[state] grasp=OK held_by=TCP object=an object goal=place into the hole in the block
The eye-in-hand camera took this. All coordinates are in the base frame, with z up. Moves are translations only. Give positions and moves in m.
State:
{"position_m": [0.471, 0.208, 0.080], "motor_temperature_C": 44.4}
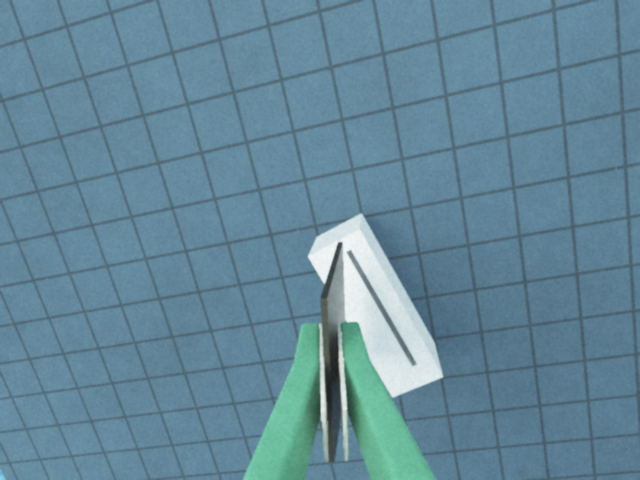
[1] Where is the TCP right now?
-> [0.471, 0.208, 0.080]
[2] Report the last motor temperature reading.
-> 44.4 C
